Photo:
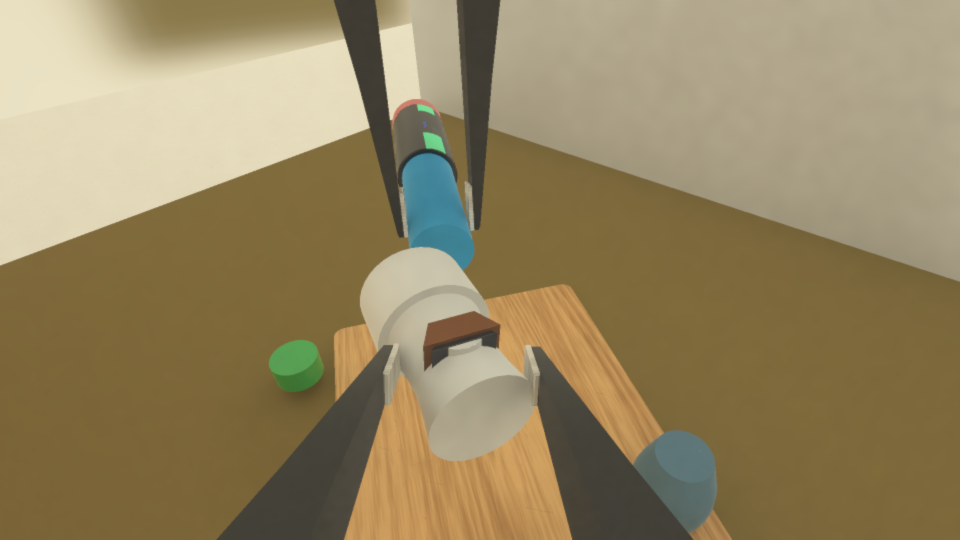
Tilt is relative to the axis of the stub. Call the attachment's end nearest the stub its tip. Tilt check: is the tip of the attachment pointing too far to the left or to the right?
left
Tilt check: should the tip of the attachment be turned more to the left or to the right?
right
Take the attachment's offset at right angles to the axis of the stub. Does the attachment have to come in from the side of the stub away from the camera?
No
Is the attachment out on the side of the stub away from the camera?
No
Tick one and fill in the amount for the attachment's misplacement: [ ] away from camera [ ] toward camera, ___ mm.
Toward camera, 6.2 mm
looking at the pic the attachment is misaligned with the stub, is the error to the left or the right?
to the left
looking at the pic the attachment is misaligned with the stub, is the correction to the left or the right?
to the right
